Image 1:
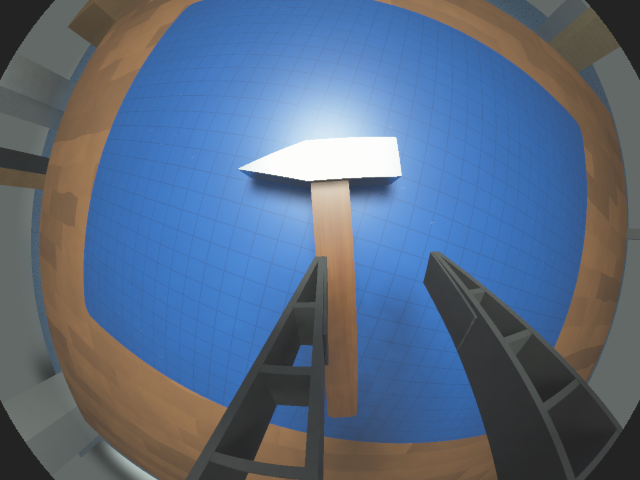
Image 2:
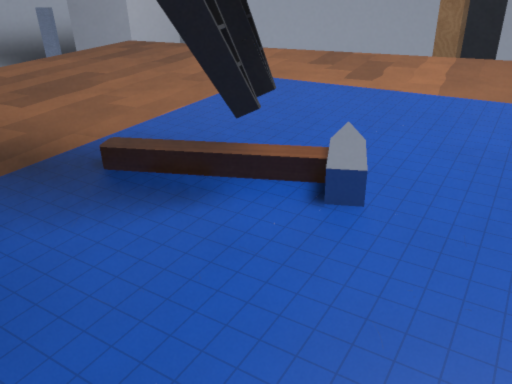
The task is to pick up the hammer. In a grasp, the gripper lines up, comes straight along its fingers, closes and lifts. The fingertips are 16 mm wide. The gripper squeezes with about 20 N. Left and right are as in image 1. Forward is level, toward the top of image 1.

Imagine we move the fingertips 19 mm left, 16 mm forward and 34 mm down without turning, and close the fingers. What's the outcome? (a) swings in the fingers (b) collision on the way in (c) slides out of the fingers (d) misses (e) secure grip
d

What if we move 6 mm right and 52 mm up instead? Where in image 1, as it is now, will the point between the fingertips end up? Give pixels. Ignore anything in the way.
(460, 314)

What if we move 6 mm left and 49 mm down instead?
(353, 257)

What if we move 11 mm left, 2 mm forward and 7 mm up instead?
(355, 270)

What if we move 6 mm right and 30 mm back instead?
(388, 335)
